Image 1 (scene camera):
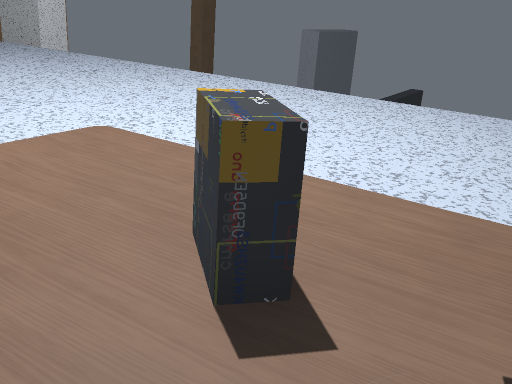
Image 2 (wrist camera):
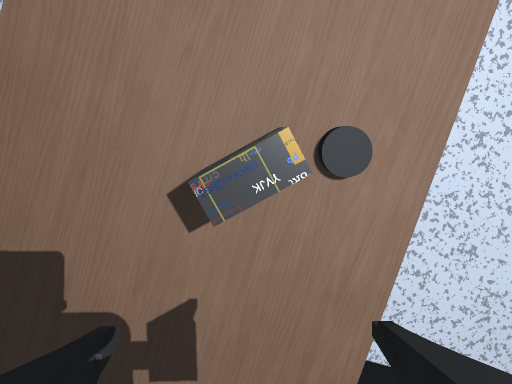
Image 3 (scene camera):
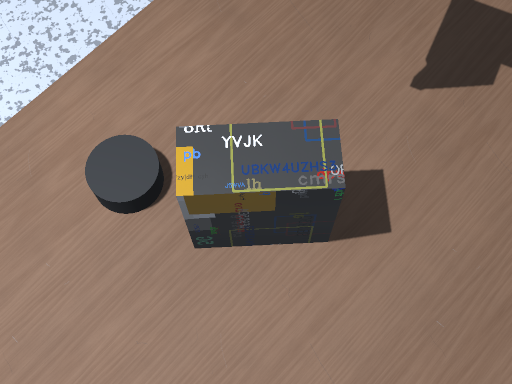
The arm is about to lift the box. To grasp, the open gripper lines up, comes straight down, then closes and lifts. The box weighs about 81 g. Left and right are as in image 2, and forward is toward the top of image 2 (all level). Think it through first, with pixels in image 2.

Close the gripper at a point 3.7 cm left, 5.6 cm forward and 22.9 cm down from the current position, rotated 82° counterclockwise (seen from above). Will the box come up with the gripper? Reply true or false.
Open fingertips: [196, 183] and [207, 89]
Their height above the table: 5.5 cm
Way in: a finger hits the box at [193, 191].
Answer: false
